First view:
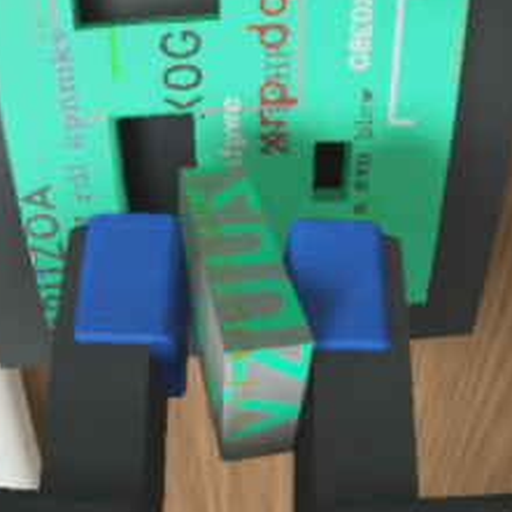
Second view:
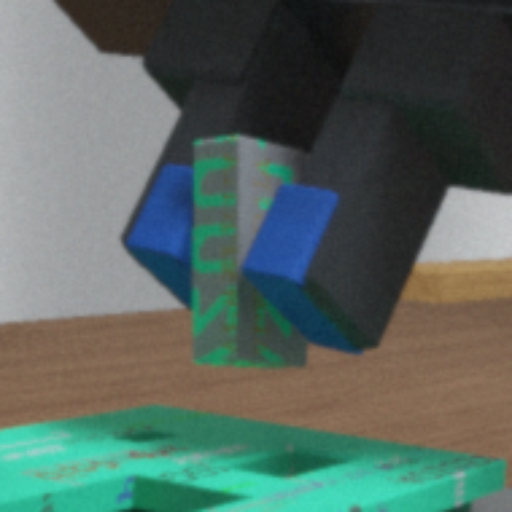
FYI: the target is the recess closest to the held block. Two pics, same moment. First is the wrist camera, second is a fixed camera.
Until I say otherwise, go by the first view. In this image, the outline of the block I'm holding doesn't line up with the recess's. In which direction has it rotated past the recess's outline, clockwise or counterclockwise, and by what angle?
Clockwise, 4°.

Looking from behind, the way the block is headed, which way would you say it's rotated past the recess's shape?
Clockwise.

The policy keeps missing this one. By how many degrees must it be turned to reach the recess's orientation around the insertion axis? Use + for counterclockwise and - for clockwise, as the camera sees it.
4°

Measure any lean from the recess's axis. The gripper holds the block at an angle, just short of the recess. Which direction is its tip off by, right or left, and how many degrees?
Left, 8 degrees

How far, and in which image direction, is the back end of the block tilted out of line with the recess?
8° to the right

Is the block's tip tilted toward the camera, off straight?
Yes.

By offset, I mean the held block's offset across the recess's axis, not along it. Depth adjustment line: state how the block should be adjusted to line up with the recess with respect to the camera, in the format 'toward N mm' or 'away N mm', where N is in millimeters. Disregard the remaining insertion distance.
away 0.9 mm

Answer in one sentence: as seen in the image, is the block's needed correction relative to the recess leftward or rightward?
Its needed correction is leftward.
